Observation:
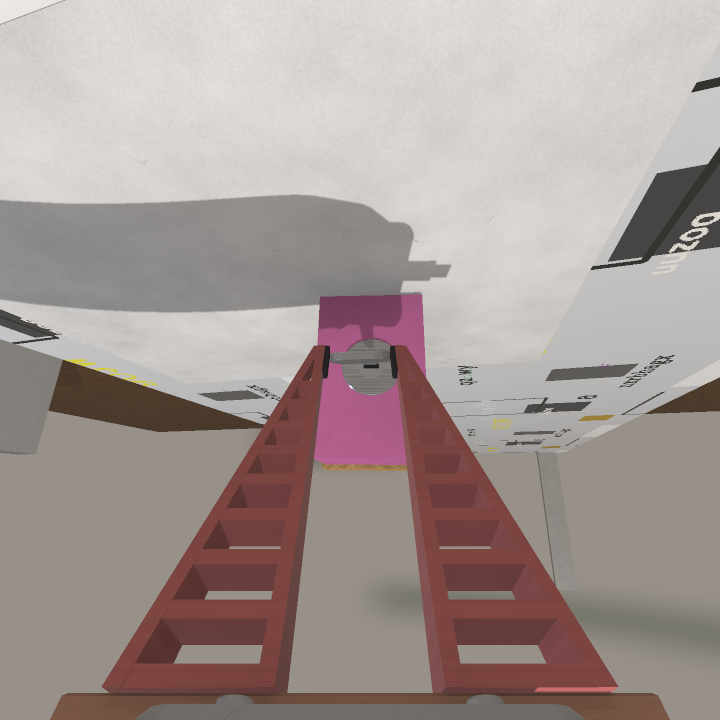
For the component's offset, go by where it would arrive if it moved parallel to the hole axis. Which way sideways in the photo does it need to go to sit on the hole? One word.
left

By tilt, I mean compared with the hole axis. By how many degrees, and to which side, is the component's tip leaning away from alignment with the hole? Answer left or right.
7.8 degrees, right

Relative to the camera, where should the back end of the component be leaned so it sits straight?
Away from the camera
